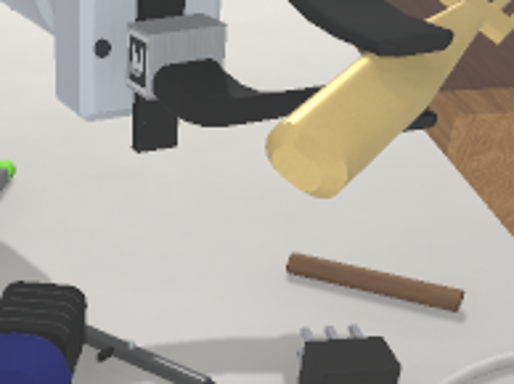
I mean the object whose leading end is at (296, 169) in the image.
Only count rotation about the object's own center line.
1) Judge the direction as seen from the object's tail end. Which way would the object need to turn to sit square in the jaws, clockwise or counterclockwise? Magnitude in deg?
29° clockwise
